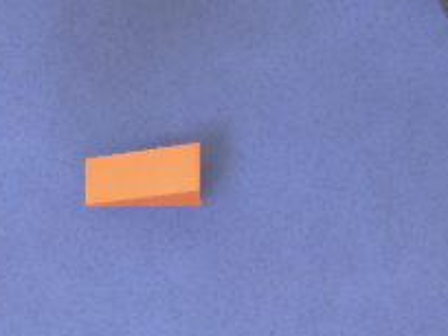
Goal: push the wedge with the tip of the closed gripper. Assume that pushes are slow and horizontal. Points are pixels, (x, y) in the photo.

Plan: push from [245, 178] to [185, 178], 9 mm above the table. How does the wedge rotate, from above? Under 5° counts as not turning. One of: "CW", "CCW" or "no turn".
no turn

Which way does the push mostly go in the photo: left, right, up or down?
left
